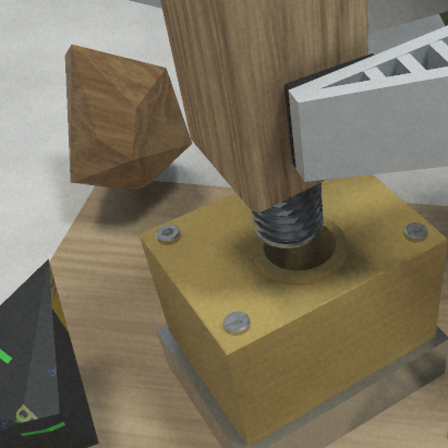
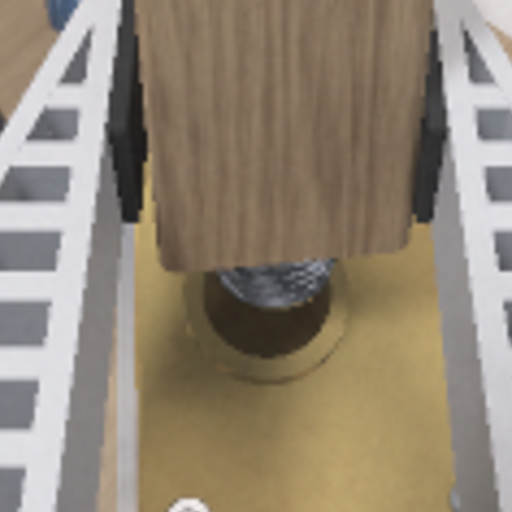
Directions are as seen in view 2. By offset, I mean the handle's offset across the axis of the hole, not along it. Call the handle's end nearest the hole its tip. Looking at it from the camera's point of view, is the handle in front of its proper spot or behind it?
behind
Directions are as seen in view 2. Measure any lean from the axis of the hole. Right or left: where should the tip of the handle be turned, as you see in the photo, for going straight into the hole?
left
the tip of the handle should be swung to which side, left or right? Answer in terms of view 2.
left
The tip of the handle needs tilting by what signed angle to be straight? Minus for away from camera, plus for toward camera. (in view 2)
-2.0°
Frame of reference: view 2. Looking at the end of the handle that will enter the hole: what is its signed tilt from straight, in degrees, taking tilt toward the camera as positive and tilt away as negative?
2.0°
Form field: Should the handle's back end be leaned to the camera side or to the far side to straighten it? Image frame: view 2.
The back end should be leaned 2.0° to the camera side.
